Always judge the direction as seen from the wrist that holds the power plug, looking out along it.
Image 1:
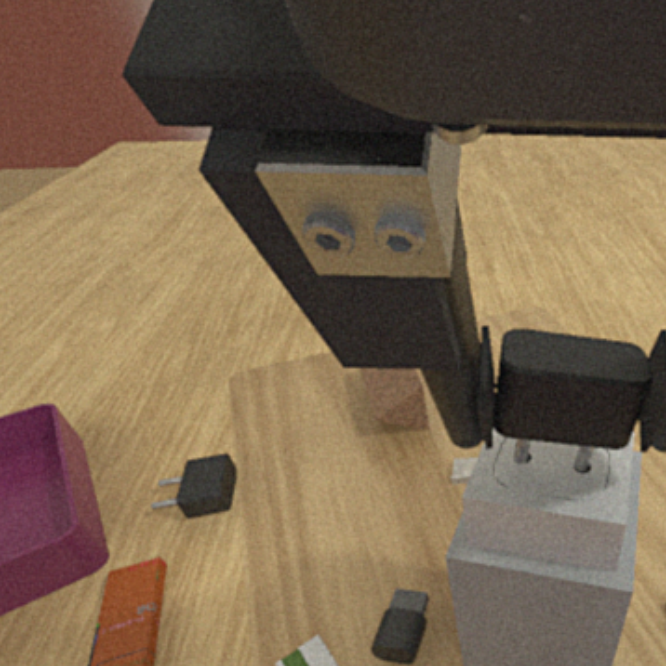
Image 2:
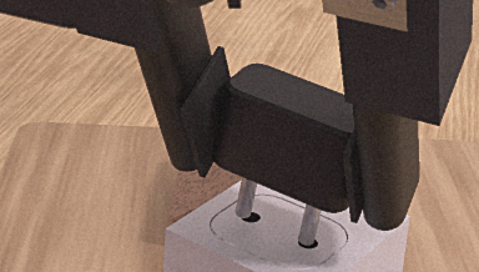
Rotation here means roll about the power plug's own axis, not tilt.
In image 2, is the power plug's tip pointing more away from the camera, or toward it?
away

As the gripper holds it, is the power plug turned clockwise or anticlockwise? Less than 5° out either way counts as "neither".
neither

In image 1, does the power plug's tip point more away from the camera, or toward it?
away
